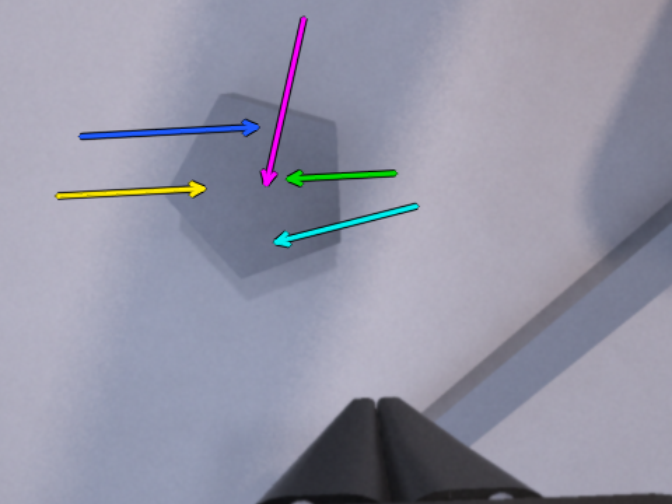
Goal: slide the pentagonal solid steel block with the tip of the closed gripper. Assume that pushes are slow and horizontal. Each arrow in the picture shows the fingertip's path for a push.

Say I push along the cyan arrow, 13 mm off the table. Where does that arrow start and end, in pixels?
From (416, 206) to (276, 241)

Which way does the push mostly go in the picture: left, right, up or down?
left

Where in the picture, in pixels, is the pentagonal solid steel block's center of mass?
(265, 183)

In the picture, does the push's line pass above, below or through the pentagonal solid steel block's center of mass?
Below it

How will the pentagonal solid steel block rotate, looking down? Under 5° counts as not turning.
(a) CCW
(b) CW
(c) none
b
